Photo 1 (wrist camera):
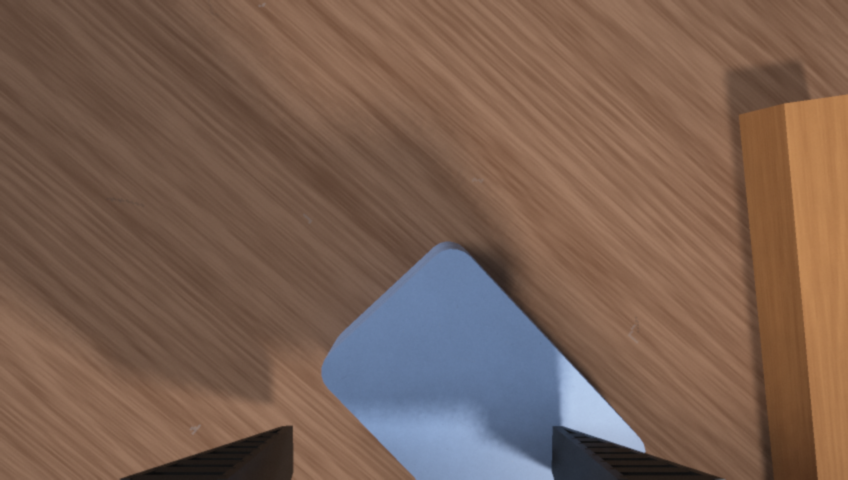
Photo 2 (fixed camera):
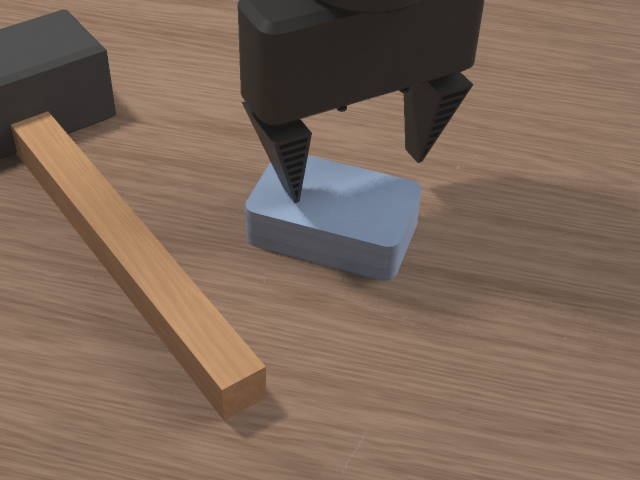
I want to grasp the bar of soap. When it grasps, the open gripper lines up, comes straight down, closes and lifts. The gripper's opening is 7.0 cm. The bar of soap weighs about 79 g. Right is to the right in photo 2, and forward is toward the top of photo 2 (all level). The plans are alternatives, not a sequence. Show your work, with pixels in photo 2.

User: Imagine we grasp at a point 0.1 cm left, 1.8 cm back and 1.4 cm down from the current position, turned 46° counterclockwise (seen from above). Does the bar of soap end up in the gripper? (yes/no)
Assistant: Open fingertips: [332, 263] and [368, 175]
Their height above the table: 1.1 cm
Way in: clear.
The fingers overlap it by 1.3 cm from their tips.
Width at the pads: 5.2 cm
Once gripped, the pads press on it head-on.
Weight: about 79 g
Center of mass: [333, 213], 0.9 cm horizontally from the middle of where it's gripped
The pads can hold that.
Answer: yes

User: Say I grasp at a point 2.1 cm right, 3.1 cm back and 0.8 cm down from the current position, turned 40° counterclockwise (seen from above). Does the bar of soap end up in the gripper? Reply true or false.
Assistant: Open fingertips: [372, 274] and [417, 186]
Their height above the table: 1.6 cm
Way in: clear.
The fingers overlap it by 0.8 cm from their tips.
Width at the pads: 5.1 cm
Once gripped, the pads press on it head-on.
Weight: about 79 g
Center of mass: [333, 213], 3.5 cm horizontally from the middle of where it's gripped
The pads can hold that.
Answer: true

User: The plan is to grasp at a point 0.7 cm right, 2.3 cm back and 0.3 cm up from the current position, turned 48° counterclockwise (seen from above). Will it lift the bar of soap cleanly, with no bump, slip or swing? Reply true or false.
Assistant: Open fingertips: [353, 247] and [383, 158]
Their height above the table: 2.7 cm
Way in: clear.
Between the pads: nothing. They close 0.4 cm short of it.
Answer: false

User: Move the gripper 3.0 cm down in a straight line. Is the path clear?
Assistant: Path of the gripper's tip: [354, 174] to [351, 217]
Height above the table: 2.4 cm to -0.6 cm
After 0.1 cm, a finger hits the bar of soap at [299, 203].
Answer: No

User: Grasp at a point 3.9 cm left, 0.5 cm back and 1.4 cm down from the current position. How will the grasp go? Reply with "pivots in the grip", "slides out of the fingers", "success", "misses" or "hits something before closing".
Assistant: Open fingertips: [217, 220] and [337, 181]
Their height above the table: 1.0 cm
Way in: a finger hits the bar of soap at [339, 162].
Answer: hits something before closing
